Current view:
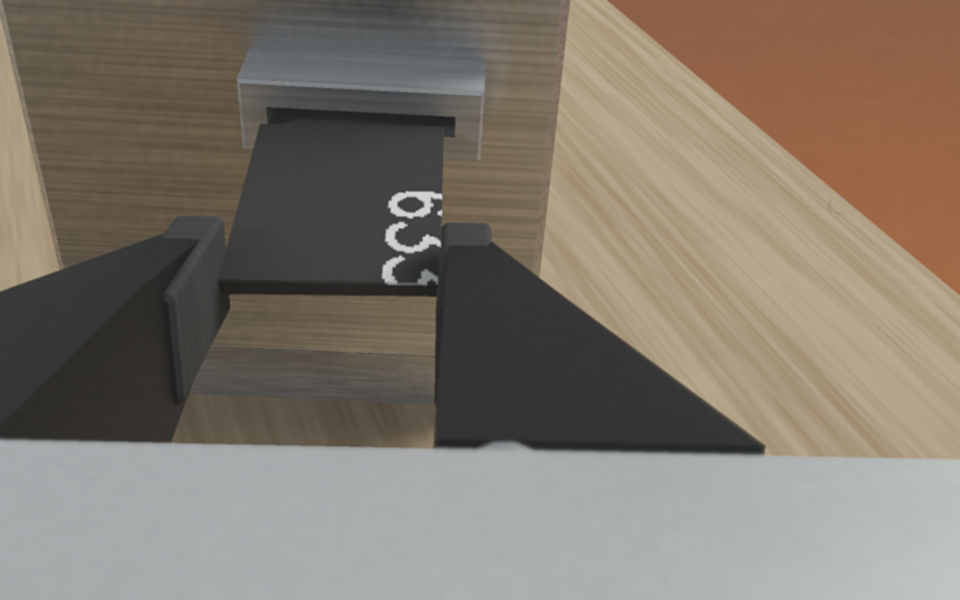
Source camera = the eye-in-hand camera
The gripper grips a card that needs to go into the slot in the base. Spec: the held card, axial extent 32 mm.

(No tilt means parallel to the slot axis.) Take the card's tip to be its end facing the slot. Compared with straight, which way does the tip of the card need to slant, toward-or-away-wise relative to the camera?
Away from the camera
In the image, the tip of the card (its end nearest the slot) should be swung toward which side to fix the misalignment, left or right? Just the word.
right
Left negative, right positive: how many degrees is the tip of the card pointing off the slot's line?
-1.9°
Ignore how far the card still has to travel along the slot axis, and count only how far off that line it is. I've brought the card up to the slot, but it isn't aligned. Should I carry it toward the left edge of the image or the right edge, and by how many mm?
The right edge, 1 mm
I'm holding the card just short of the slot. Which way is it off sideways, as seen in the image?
Left.
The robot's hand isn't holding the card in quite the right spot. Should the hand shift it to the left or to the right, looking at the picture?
It should shift it to the right.
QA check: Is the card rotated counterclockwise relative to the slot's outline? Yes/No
Yes
